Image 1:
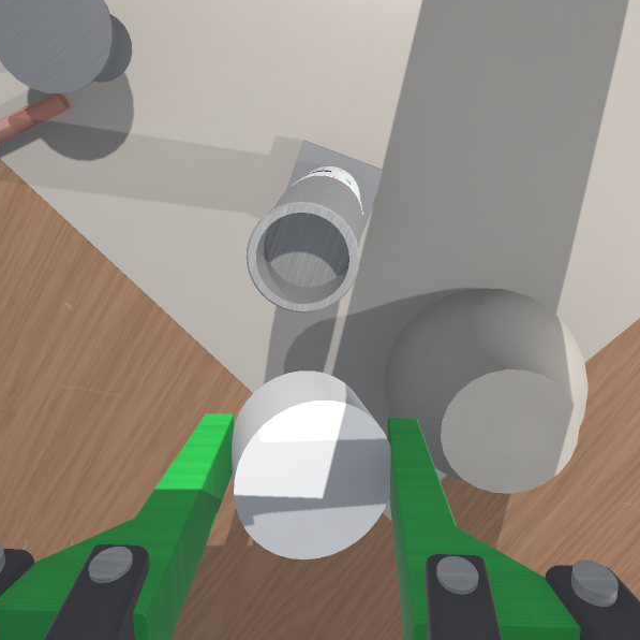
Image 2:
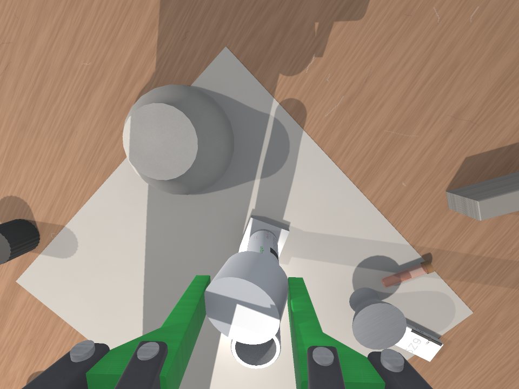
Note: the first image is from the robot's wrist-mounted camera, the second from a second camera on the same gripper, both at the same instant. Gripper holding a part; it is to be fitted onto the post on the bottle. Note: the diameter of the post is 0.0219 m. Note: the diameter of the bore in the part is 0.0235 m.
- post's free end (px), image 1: (302, 259)
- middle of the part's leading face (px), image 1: (301, 438)
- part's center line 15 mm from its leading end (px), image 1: (316, 477)
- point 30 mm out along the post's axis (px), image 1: (280, 310)
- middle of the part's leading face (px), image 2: (255, 281)
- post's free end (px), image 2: (255, 348)
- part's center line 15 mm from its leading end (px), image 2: (240, 310)
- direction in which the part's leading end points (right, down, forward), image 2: [0.29, -0.31, 0.90]
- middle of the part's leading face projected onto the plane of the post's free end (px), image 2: (255, 274)
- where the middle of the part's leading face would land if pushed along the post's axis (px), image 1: (303, 424)

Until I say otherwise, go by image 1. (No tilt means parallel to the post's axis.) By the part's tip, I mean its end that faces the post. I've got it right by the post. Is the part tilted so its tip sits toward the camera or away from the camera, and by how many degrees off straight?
Tip away from the camera, 11°

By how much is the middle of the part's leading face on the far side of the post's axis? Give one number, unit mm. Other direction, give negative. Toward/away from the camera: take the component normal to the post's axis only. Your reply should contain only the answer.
33.8

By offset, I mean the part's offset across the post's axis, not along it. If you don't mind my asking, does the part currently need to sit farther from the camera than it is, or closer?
closer

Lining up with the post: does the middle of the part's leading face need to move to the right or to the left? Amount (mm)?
left, 8.0 mm

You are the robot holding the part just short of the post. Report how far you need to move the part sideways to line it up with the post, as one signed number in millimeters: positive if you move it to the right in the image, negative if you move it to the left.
-8.0 mm

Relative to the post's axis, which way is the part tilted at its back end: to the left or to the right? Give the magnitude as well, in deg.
right, 13°
